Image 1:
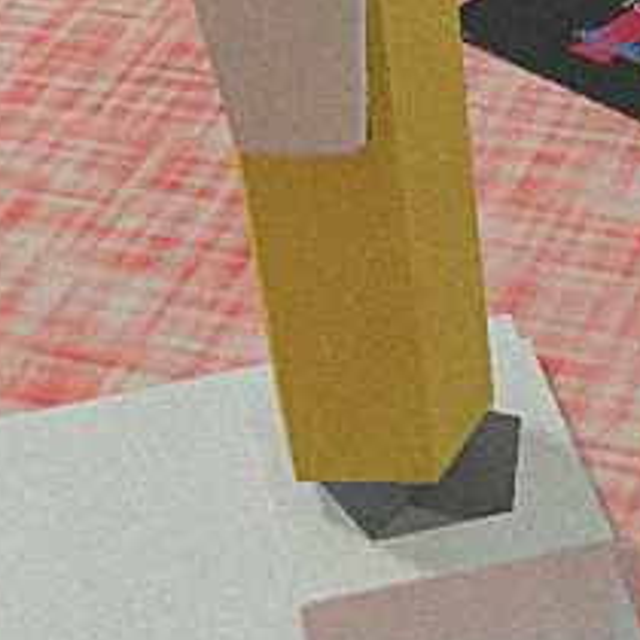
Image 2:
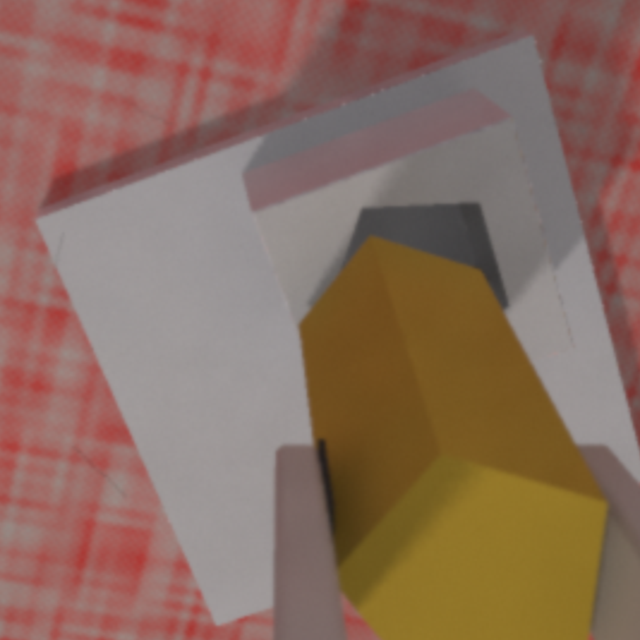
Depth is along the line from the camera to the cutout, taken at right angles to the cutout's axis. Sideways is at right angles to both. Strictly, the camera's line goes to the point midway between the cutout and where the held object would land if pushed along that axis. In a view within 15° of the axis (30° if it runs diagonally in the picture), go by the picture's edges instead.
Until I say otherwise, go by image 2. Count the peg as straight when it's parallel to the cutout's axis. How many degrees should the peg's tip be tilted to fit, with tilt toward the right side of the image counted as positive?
-4°
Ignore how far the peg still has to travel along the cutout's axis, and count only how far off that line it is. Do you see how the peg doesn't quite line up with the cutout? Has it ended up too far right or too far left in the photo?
It's ended up too far left.
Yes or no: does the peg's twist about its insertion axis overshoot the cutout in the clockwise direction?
Yes
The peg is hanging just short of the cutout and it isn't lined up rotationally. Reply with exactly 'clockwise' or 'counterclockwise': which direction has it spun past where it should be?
clockwise
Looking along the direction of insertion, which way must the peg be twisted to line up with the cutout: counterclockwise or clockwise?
counterclockwise
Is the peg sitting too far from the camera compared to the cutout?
Yes
